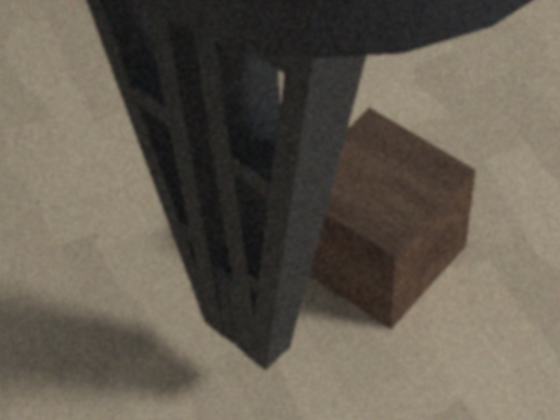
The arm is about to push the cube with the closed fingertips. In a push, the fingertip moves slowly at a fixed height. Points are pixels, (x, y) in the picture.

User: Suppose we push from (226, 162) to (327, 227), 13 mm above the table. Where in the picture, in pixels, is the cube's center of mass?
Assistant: (379, 218)

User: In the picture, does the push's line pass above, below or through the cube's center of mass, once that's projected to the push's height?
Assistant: Below it

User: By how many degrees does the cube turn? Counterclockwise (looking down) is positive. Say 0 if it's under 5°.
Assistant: 33
